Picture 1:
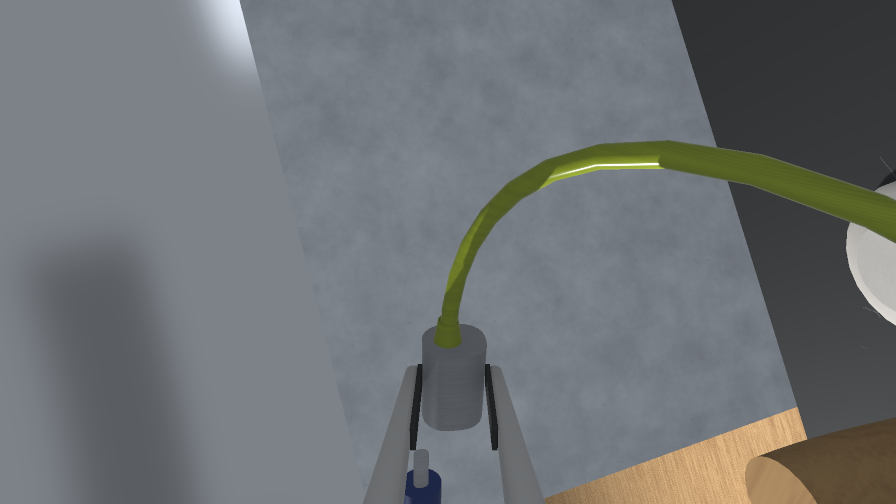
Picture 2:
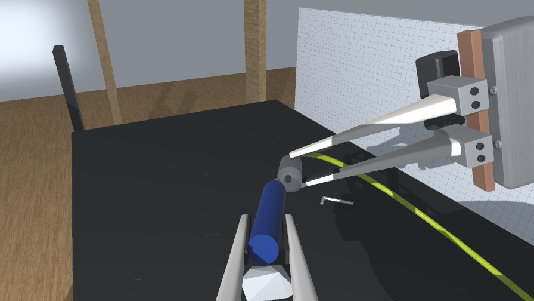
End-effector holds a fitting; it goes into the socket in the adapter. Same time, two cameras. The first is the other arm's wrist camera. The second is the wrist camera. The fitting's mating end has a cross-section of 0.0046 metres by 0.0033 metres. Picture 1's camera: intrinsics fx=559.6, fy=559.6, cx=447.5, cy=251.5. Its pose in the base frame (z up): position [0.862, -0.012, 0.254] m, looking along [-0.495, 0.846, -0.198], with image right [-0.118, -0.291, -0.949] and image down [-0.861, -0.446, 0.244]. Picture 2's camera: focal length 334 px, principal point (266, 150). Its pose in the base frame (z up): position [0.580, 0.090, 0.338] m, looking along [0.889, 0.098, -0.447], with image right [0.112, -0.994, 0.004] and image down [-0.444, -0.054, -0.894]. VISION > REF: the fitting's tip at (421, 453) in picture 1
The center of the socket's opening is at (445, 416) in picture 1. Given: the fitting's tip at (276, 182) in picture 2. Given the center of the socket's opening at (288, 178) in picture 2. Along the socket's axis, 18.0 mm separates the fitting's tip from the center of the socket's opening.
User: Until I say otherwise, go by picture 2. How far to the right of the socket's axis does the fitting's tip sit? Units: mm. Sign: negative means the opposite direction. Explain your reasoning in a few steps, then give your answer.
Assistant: Leading end at (276, 182), socket at (288, 178)
Gap along the axis ≈ 18.0 mm
Pushed straight in, it lands at (279, 169)
Its miss has a component of 10.3 px to the left
Scale that way ≈ 1.71 px/mm
Offset = 10.3 / 1.71 = 6.0 mm
Answer: -6.0

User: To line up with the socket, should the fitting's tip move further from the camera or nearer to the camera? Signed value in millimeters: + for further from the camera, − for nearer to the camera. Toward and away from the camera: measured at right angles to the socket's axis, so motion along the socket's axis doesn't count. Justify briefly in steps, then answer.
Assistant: Picture 2: leading end at (276, 182), socket at (288, 178)
Picture 1: leading end at (421, 453), socket at (445, 416)
Let g be the gap along the axis, d the offset away from picture 2's camera, and s the offset to the right in picture 2
s ≈ -6.0 mm
In picture 2 it looks 2.5 mm out along the axis: 0.39 g + 0.92 d + 0.04 s = 2.5
In picture 1 it looks 10.6 mm out along the axis: 0.72 g - 0.29 d + 0.63 s = 10.6
Solving: g = 18.1 mm, d = -4.7 mm
Answer: 4.7

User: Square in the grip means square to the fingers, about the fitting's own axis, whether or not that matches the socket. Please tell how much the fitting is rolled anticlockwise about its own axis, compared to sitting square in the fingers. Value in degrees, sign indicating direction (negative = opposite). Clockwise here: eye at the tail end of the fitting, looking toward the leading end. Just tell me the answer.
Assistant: 0

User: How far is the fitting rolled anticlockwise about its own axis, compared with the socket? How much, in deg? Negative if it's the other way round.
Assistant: -7
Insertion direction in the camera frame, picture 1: [0.03, -0.89, -0.46]
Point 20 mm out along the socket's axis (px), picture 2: (286, 193)
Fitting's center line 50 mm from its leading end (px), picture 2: (266, 232)
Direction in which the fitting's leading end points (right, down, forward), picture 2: [0.11, -0.30, 0.95]
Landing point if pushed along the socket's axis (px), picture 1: (421, 406)

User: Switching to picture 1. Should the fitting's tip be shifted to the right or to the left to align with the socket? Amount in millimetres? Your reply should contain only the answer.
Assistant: Right, 6.6 mm

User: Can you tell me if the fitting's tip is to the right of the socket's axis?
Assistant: No
